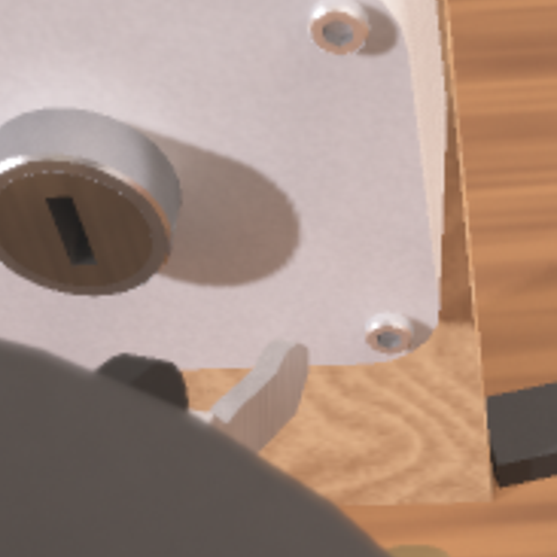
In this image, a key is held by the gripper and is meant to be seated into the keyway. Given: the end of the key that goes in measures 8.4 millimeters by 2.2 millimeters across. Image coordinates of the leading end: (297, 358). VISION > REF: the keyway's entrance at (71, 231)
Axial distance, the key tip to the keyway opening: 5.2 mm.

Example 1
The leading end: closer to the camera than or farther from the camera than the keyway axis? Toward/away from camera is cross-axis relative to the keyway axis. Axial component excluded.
Farther

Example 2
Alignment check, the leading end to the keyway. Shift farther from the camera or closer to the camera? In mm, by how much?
Closer, 5.8 mm

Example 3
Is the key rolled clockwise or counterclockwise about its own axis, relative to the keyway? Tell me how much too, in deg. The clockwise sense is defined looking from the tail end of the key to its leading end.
Clockwise, 4 degrees

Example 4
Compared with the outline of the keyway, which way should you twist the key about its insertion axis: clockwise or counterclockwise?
Twist it counterclockwise.

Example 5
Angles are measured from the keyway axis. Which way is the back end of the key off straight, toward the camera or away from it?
Toward the camera, by 24°.

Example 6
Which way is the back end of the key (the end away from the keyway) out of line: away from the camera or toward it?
Toward it

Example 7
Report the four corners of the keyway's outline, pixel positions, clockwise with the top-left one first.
(44, 197), (71, 196), (97, 264), (71, 265)

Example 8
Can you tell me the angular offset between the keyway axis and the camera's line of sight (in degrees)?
47 degrees

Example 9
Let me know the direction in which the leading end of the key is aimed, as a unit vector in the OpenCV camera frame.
[0.23, -0.43, 0.87]

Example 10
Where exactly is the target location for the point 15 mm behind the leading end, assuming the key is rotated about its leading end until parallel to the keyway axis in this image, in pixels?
(284, 486)

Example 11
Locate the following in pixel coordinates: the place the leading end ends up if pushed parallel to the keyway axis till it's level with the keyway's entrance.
(302, 318)
